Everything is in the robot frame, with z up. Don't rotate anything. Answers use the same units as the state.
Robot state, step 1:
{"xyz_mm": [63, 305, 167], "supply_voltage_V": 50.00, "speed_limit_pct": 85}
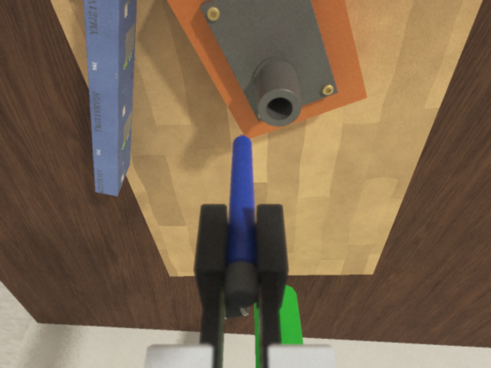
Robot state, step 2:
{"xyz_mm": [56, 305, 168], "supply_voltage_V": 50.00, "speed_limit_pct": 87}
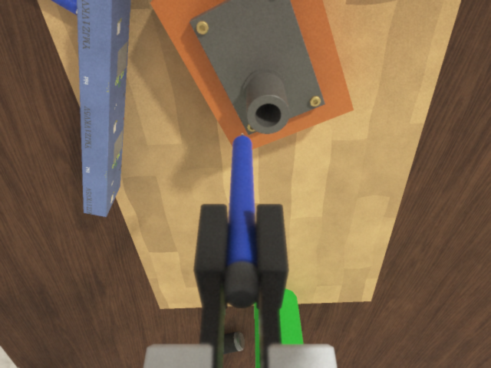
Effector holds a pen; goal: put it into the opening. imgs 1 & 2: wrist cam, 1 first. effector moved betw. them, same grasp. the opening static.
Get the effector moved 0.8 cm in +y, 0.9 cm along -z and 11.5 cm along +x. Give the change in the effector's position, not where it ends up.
[115, 8, -9]
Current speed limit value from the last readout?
87%
